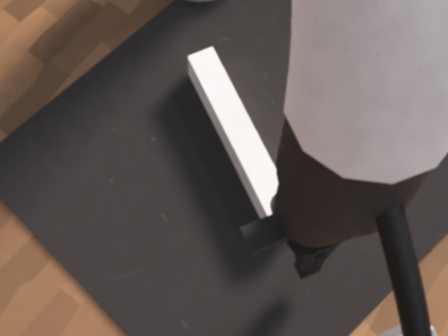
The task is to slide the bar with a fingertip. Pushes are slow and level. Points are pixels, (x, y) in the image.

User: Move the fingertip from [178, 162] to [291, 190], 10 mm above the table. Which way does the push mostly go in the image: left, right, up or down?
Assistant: right

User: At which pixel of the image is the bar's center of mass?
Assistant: [241, 141]

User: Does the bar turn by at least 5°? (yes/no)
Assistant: yes
